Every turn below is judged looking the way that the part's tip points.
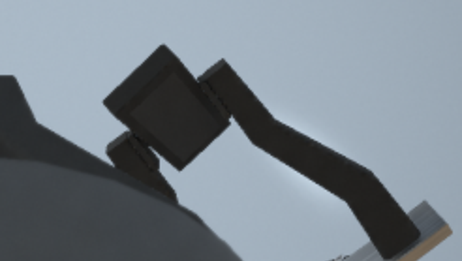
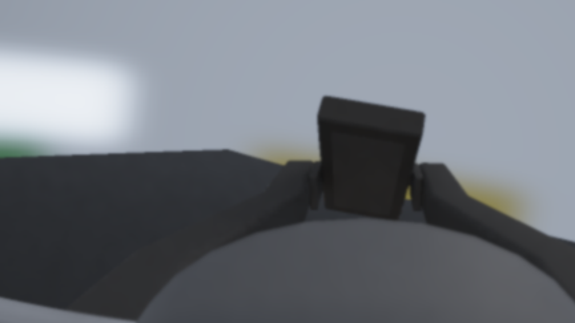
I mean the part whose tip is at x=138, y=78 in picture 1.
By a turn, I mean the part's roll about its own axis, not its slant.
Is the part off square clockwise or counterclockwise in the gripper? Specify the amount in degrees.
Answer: clockwise, 9 degrees
